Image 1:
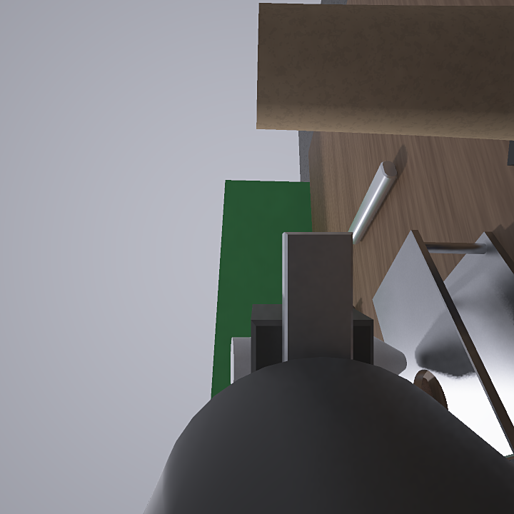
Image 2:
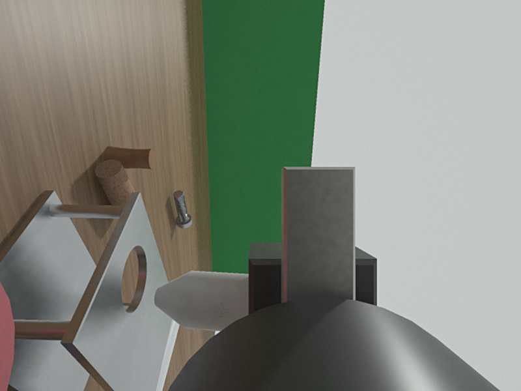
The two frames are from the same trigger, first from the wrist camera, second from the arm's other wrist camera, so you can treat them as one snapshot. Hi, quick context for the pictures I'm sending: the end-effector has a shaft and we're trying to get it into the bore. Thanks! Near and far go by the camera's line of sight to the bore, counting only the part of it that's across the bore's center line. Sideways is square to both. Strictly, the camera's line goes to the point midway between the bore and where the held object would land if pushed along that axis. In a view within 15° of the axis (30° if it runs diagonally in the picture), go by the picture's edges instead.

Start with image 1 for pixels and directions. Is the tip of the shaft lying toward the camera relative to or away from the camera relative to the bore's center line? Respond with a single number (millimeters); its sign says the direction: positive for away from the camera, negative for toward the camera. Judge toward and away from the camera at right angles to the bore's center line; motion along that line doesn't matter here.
8.6

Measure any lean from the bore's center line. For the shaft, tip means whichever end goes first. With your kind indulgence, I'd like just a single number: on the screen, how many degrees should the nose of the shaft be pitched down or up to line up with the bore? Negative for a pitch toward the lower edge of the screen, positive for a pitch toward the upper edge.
-3°

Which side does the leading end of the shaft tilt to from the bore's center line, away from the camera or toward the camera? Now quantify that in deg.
away, 7 degrees

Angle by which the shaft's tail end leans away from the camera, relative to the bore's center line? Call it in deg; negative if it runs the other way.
-7

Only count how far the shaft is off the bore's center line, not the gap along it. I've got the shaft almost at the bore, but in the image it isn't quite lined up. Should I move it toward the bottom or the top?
bottom

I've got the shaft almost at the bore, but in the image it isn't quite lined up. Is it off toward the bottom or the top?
top
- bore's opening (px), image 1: (429, 402)
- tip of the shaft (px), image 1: (401, 360)
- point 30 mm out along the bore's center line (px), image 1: (352, 401)
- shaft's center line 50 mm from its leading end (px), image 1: (290, 364)
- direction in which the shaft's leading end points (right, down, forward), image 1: [0.99, 0.02, 0.14]
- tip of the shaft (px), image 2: (158, 296)
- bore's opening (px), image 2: (135, 278)
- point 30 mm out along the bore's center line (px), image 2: (215, 280)
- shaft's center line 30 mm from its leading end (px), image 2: (228, 301)
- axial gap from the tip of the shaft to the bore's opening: 4.5 mm
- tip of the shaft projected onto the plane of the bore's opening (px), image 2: (147, 296)
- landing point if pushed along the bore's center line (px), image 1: (411, 361)
